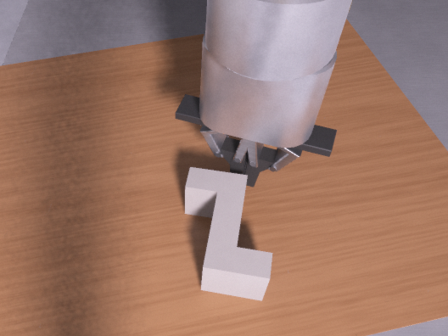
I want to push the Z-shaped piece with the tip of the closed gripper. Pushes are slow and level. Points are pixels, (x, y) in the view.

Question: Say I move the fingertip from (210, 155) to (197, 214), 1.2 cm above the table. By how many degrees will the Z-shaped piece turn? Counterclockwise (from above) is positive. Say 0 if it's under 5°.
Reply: 7
